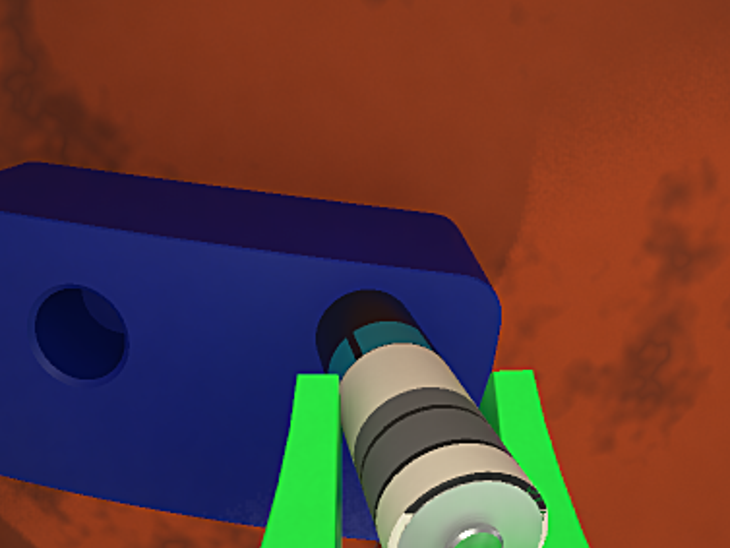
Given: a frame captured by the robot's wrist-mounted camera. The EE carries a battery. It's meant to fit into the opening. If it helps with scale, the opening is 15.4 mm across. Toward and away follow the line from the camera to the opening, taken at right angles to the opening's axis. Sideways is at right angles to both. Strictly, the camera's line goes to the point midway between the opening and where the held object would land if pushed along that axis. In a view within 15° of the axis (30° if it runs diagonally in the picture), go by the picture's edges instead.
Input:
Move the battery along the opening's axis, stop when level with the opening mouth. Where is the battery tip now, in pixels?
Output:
x=364, y=329
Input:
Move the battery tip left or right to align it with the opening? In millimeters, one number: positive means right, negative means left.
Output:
-38
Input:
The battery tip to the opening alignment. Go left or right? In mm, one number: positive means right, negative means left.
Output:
-38
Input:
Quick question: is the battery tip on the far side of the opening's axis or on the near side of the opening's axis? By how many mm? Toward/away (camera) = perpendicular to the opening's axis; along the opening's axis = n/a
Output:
Near side, 23 mm
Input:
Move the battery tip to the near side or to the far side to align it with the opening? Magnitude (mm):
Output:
Far side, 23 mm
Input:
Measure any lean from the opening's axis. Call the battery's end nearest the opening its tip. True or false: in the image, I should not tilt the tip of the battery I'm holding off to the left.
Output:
True
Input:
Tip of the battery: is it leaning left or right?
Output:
Left.
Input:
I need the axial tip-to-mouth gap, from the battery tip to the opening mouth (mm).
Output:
2 mm
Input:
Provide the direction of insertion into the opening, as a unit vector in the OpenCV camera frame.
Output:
[0.01, -0.14, 0.99]
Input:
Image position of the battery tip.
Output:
x=364, y=335
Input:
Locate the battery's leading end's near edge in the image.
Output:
x=388, y=292
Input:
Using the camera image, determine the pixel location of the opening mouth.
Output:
x=76, y=337
